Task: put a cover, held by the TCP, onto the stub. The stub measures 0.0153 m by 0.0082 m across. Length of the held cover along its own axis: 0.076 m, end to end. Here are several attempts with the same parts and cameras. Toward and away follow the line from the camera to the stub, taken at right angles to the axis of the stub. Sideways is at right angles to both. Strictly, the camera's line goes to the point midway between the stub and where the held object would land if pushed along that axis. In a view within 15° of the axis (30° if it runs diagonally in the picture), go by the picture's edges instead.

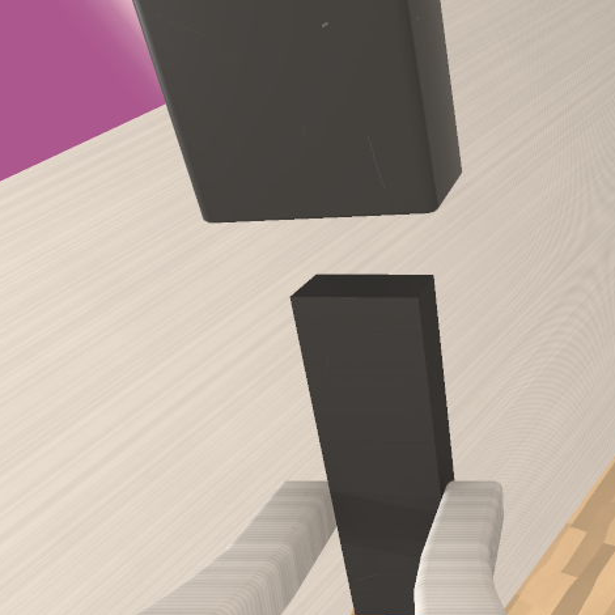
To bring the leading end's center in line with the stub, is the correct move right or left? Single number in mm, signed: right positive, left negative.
1

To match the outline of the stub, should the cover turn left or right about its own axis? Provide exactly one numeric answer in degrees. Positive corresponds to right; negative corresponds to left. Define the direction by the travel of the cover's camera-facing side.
-1
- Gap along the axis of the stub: 11 mm

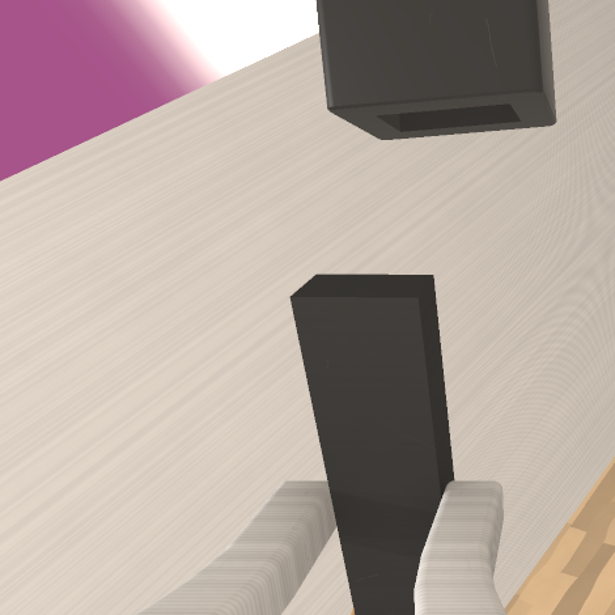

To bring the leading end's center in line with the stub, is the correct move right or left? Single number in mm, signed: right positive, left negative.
-13

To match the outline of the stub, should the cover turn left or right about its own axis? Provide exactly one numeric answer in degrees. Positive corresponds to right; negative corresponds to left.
1
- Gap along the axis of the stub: 18 mm

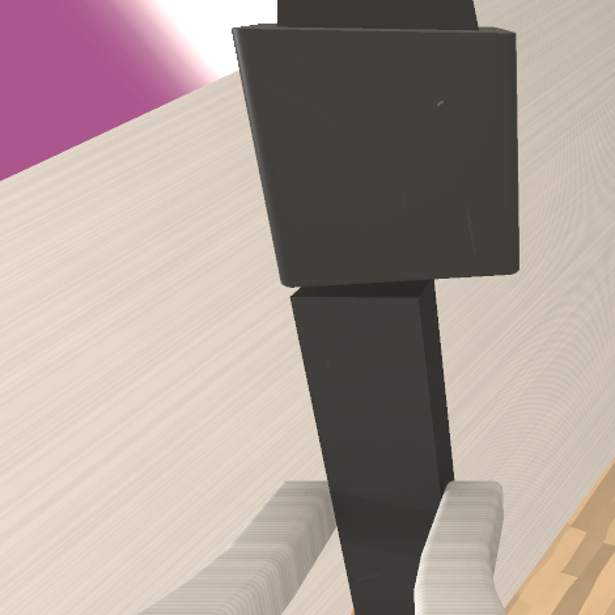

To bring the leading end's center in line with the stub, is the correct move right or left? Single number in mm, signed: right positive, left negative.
-5

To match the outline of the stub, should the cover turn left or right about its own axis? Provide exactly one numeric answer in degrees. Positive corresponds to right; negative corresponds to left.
-15
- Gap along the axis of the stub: 4 mm

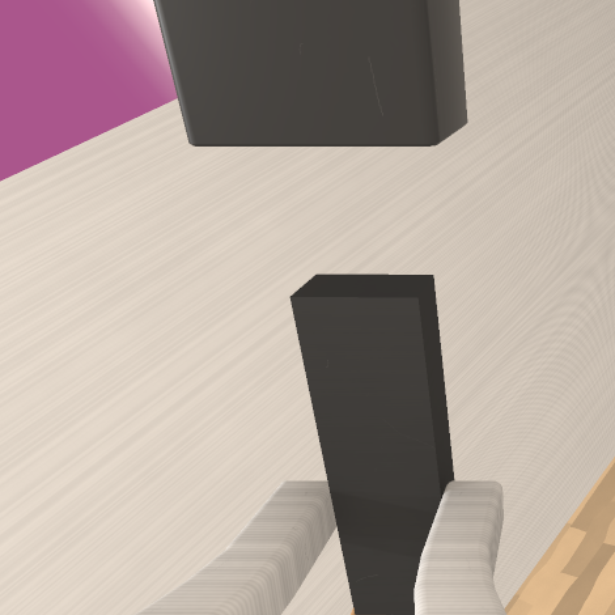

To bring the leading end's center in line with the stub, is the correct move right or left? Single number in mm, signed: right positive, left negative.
0

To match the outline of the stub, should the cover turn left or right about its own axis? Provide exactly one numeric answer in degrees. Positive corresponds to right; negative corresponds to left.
0
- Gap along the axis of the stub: 18 mm

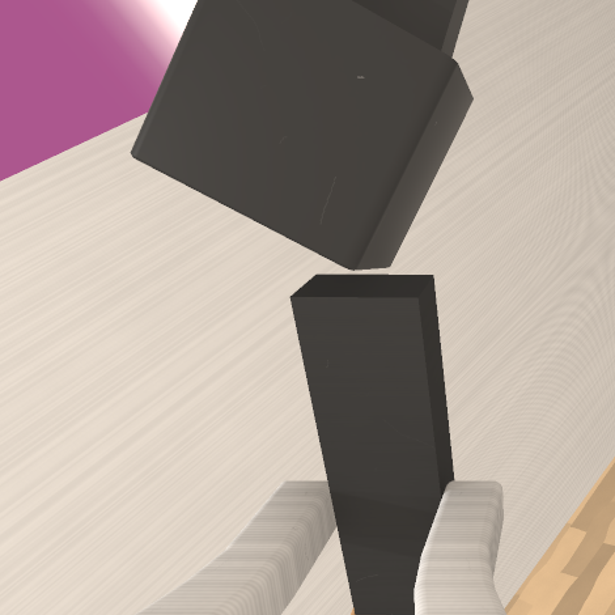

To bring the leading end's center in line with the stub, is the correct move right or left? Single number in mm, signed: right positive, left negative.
9

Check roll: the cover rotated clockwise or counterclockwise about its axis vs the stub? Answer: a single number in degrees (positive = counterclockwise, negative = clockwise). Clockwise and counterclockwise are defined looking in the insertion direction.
0
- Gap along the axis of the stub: 8 mm

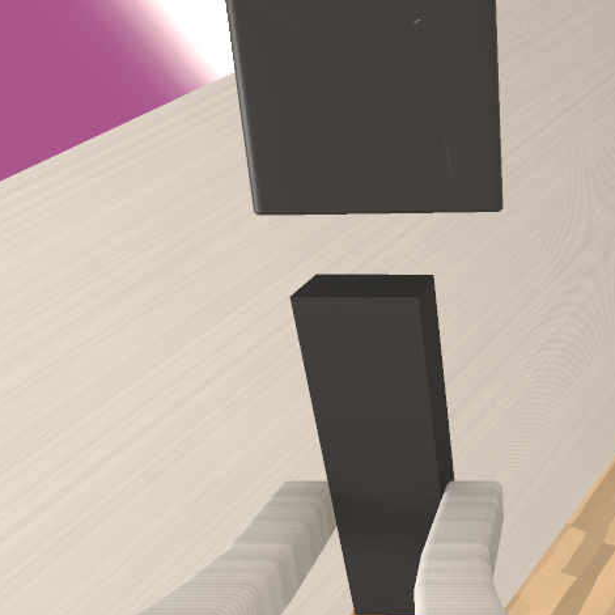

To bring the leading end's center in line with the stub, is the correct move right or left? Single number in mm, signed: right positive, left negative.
-4

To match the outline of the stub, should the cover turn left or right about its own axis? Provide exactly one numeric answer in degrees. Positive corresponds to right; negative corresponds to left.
-9
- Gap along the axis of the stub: 10 mm
